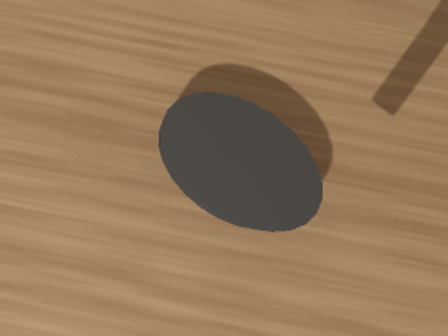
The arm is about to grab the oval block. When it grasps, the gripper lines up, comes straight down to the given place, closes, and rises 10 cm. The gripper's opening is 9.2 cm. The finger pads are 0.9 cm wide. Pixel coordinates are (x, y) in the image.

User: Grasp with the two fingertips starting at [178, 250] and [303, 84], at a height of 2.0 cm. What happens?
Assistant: It's held firmly, and lifts cleanly.
